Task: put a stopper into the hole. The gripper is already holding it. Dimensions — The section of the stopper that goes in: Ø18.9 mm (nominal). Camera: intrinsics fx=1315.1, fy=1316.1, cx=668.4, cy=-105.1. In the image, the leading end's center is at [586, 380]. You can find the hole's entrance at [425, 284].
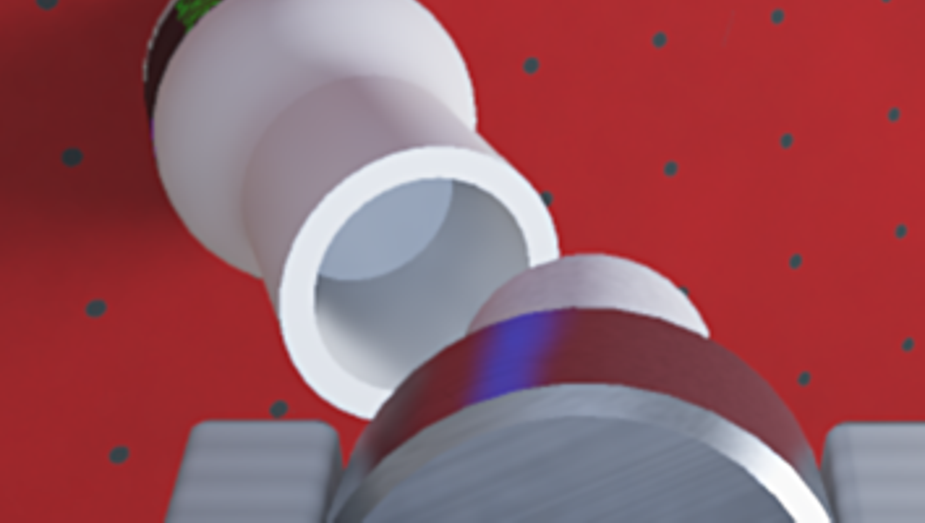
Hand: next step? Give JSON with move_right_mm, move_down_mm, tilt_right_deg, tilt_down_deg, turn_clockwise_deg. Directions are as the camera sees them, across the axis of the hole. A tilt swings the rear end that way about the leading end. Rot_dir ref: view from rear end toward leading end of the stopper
{"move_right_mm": -3.1, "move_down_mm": 5.2, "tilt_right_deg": 21, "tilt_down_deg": 0, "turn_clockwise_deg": 0}

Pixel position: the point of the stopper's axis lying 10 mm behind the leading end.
[584, 458]

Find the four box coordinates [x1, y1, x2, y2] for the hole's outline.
[313, 177, 530, 391]

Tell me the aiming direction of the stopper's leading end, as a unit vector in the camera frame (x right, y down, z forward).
[-0.05, -0.10, 0.99]

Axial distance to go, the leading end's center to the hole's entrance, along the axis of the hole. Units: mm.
32.2 mm

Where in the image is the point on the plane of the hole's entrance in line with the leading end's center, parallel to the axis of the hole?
[458, 223]

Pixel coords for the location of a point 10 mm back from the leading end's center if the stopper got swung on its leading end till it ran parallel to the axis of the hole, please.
[644, 452]
